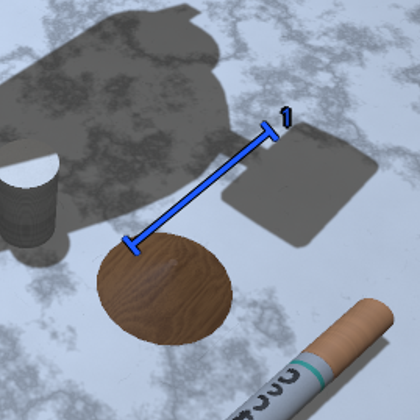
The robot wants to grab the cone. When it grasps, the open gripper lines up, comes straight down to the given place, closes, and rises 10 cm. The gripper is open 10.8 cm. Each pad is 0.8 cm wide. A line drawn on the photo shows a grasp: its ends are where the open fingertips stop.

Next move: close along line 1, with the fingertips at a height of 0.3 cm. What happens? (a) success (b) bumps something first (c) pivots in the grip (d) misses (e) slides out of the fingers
b
